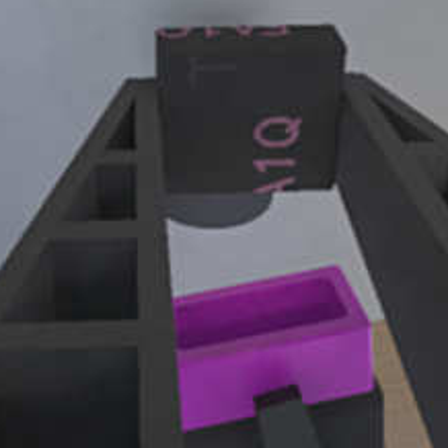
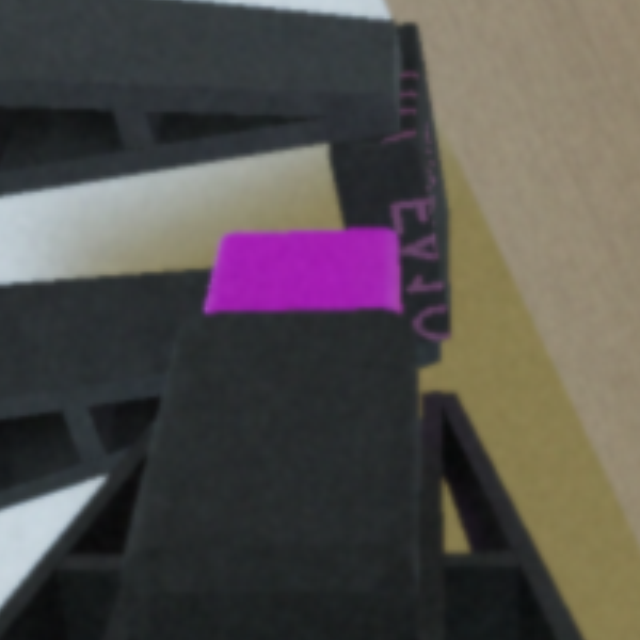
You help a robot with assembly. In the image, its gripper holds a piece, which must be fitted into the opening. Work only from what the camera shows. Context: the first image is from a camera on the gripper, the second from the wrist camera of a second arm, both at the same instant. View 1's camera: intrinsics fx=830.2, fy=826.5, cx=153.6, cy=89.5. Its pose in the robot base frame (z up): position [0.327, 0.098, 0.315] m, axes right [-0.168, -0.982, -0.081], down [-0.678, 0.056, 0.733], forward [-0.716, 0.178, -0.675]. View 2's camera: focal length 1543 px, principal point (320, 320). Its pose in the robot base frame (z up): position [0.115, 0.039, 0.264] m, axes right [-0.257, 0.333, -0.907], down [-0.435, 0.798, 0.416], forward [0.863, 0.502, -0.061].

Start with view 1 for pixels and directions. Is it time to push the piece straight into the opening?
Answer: No. Tilt the piece's rear end 7° left, pivoting on its leading end. Roll it 7° counterclockwise, as seen from its rear end. Shift the piece 5.7 mm toward the camera. Then push it straight in.
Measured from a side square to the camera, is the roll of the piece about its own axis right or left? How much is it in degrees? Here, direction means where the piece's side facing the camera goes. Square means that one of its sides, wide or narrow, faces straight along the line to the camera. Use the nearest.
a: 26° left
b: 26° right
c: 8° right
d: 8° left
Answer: c
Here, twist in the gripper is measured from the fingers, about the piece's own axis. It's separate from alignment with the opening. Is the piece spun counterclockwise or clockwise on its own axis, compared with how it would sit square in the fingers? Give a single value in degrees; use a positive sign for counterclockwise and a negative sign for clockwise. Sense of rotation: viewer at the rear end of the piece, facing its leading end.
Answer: 0
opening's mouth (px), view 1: (255, 312)
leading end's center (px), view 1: (243, 178)
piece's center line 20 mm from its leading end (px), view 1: (248, 41)
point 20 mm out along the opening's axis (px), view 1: (243, 194)
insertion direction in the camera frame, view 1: [0.13, 0.88, 0.45]
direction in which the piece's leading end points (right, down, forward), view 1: [0.02, 0.90, 0.44]
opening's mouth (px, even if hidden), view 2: (319, 381)
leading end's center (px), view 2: (392, 250)
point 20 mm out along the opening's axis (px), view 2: (332, 255)
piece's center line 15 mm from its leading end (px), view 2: (394, 157)
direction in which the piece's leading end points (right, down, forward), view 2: [-0.05, 0.64, -0.76]
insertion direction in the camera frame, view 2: [-0.06, 0.55, -0.83]
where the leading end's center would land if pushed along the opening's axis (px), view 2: (388, 368)
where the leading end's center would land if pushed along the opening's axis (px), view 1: (254, 284)
